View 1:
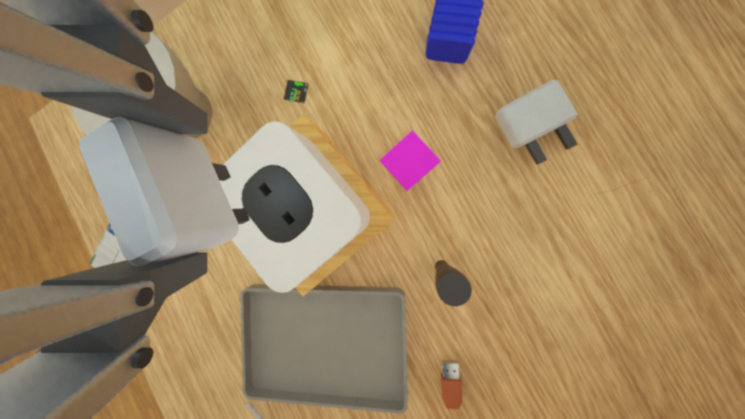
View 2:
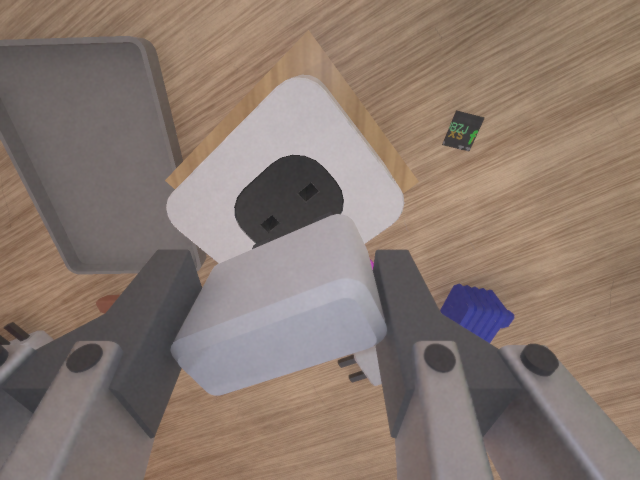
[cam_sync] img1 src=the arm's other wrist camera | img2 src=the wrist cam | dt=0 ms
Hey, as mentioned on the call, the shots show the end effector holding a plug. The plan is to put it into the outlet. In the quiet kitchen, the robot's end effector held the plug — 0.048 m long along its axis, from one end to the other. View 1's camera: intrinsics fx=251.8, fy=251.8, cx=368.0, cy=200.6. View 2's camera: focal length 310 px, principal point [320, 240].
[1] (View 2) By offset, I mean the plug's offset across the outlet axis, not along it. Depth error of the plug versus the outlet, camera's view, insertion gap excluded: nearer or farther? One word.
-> nearer

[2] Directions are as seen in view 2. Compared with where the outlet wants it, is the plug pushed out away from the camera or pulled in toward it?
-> Pulled in

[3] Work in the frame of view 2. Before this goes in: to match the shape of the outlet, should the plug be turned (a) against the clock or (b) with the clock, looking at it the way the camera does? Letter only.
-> a

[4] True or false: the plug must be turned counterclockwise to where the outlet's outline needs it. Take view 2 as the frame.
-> True

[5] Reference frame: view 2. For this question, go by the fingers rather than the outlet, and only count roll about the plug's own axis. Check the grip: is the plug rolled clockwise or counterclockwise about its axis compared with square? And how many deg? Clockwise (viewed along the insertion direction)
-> Counterclockwise, 26°

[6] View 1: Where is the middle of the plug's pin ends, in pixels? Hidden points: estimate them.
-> [235, 194]

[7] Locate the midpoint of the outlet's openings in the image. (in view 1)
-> [276, 203]

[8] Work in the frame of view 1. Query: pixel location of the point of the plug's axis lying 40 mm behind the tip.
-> [148, 191]

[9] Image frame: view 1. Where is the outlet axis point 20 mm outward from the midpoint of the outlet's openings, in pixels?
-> [256, 204]

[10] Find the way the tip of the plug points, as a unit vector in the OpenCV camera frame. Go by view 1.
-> [0.14, -0.01, 0.99]

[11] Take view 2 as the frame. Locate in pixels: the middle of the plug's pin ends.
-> [294, 232]

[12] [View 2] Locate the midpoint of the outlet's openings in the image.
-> [288, 208]

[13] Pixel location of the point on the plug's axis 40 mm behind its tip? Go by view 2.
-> [279, 321]

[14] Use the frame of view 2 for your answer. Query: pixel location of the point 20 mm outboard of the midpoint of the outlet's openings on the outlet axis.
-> [283, 231]

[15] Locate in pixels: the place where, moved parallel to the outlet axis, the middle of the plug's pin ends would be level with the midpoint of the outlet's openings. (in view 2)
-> [299, 198]

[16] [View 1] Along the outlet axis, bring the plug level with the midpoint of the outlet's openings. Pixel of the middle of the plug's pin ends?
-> [269, 195]
